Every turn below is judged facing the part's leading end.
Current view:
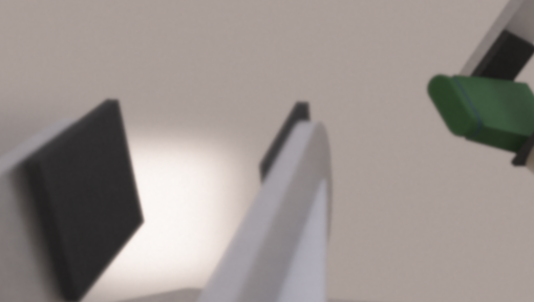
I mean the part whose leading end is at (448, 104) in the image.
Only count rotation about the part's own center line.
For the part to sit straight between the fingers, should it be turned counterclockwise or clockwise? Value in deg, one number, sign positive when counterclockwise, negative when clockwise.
+18.0
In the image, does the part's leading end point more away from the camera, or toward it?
toward
